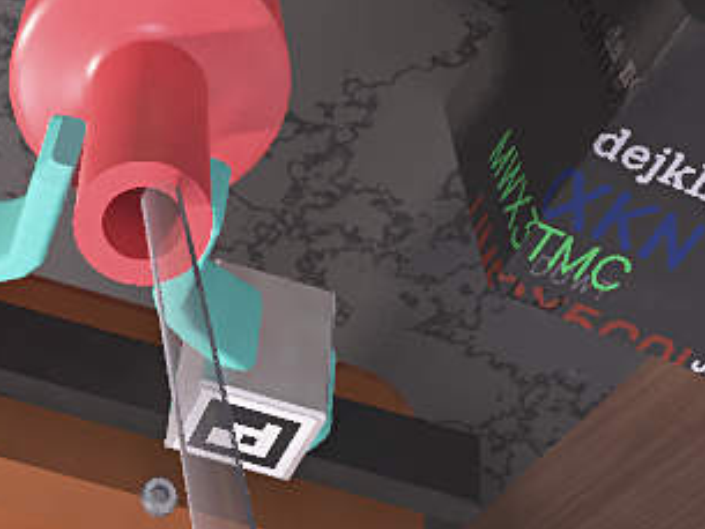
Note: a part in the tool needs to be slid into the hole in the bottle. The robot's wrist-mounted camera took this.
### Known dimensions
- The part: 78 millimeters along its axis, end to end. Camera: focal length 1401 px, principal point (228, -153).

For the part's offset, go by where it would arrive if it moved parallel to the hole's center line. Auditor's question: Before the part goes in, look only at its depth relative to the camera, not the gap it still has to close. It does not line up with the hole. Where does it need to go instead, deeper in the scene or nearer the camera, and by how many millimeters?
Deeper in the scene, 4 mm
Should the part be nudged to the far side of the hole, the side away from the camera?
Yes
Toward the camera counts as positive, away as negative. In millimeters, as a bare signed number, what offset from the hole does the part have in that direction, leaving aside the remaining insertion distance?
4
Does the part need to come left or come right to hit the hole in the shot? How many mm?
Left, 2 mm
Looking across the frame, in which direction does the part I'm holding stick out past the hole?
To the right.
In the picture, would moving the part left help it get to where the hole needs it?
Yes
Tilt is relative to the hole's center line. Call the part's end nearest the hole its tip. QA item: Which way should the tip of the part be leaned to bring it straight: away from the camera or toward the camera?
The tip should be leaned 3° toward the camera.
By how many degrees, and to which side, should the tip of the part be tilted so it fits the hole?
6° to the right
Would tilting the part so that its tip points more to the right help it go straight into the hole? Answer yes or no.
yes
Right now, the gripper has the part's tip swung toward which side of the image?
Left
